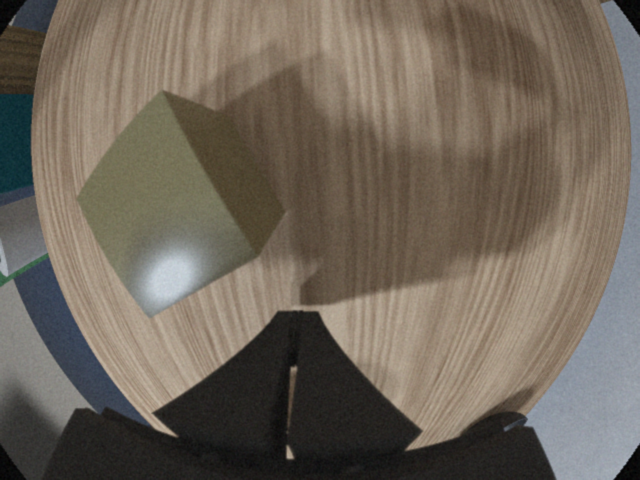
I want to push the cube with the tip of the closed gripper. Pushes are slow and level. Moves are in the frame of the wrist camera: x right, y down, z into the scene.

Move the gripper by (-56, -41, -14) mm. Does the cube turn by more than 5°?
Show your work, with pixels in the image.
The push goes from (298, 318) to (170, 229).
In the image, it goes mostly left.
The center of mass is at (185, 203). Projected to the push's height, it's at (202, 196).
The push's line passes below the center of mass.
Pushing left, below the center of mass, turns it clockwise.
Answer: Yes

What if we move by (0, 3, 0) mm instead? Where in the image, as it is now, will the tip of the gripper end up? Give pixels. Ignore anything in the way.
(298, 324)
